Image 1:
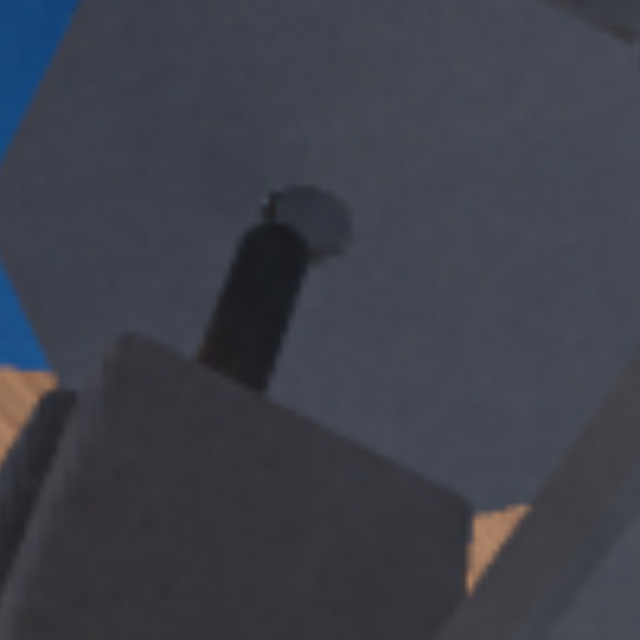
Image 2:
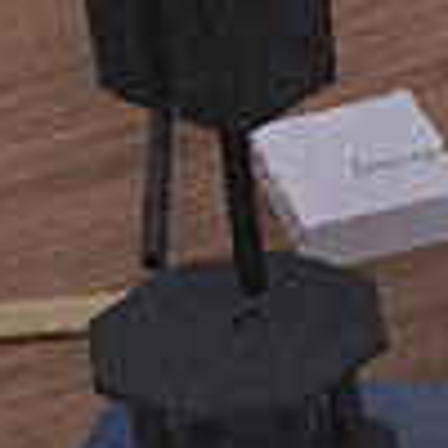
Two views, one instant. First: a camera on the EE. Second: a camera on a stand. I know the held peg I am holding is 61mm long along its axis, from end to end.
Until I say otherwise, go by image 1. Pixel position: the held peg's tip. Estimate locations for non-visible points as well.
x=276, y=248
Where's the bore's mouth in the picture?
x=305, y=226
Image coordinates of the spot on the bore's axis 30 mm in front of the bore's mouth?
x=215, y=533
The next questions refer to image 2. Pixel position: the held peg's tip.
x=253, y=291
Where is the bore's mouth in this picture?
x=249, y=319
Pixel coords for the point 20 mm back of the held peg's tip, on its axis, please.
x=237, y=167
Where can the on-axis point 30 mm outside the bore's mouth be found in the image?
x=221, y=134
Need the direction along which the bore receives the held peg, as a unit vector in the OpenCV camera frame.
[0.13, 0.91, 0.38]
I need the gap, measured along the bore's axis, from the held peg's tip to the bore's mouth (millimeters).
4 mm
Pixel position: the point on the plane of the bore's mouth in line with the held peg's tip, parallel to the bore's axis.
x=257, y=315
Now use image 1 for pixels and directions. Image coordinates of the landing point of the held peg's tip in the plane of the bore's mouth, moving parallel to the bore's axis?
x=286, y=213
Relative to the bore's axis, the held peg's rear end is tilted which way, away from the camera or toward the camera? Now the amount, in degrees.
0 deg
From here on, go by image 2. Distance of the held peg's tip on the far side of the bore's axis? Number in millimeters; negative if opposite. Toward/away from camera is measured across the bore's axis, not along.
1
